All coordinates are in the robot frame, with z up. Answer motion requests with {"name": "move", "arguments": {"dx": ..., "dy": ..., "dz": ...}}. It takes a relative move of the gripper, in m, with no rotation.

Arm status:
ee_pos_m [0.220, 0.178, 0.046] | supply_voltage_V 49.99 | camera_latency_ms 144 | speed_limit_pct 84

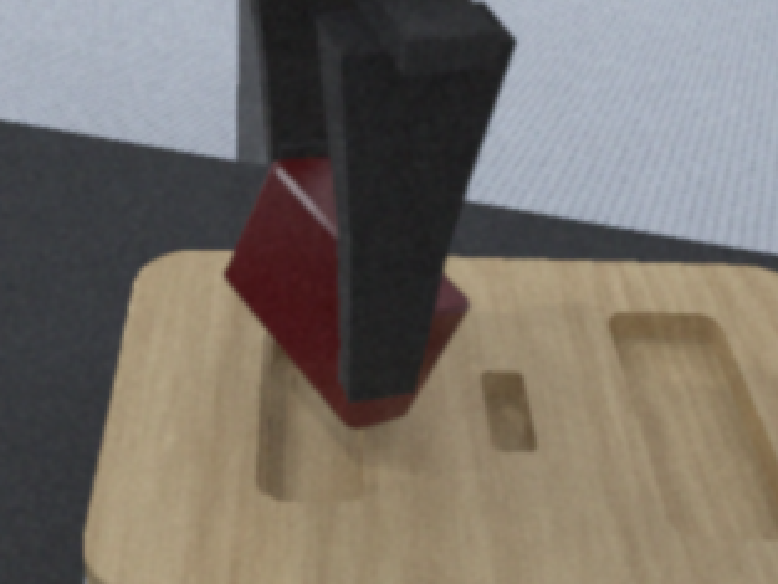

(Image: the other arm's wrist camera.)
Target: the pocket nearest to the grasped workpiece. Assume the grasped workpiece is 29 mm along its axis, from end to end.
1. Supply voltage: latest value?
49.99 V
